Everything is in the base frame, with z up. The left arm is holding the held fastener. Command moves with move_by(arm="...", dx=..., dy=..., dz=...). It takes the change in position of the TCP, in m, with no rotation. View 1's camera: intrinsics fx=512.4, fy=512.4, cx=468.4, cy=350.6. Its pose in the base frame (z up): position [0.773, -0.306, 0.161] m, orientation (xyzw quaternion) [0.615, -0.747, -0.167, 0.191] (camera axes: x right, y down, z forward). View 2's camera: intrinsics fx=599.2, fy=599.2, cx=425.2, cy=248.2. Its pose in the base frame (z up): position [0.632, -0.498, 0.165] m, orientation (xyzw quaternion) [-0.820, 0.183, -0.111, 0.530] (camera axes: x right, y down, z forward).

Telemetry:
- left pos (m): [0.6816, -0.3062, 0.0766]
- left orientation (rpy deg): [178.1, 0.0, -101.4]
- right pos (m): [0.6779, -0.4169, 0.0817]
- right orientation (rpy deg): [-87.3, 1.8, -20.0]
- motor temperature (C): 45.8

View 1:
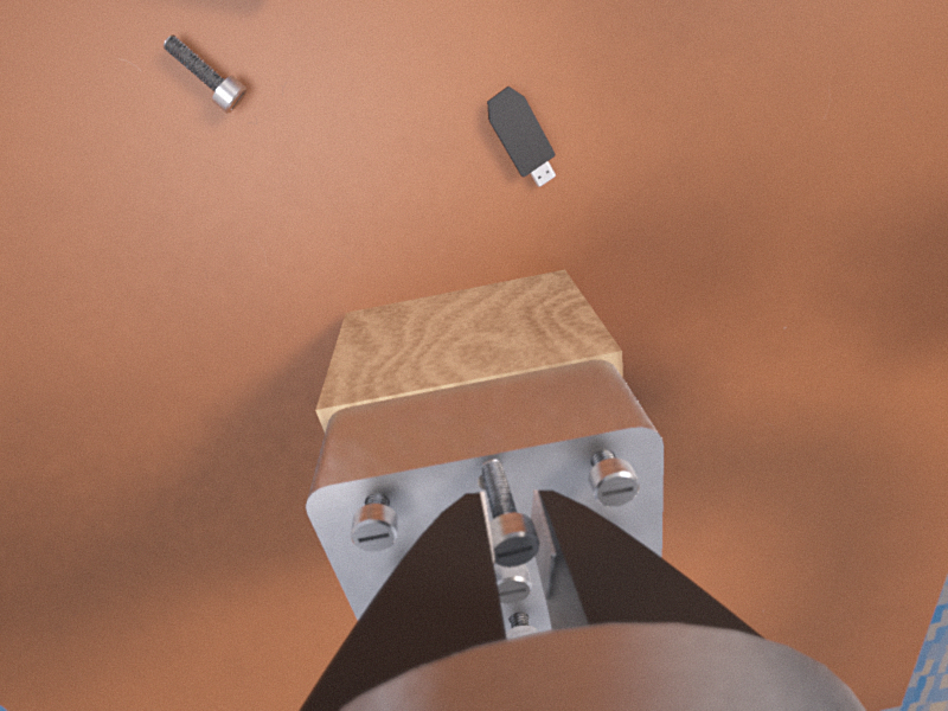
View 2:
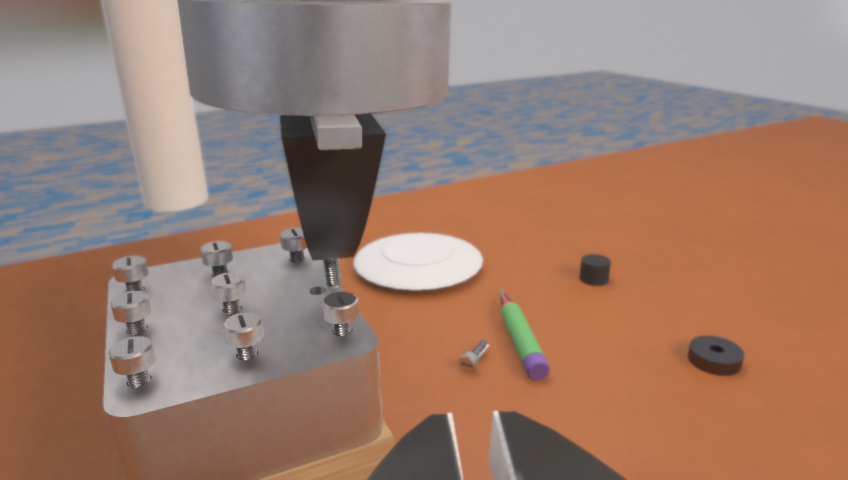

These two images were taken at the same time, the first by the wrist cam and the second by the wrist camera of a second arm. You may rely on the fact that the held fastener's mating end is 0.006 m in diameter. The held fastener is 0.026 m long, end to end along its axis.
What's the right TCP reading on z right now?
0.0817
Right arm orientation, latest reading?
[-87.3, 1.8, -20.0]
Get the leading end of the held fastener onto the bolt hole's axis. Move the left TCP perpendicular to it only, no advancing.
move_by(arm="left", dx=-0.0061, dy=0.0013, dz=0.0000)
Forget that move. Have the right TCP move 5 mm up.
move_by(arm="right", dx=0.0000, dy=0.0000, dz=0.0050)
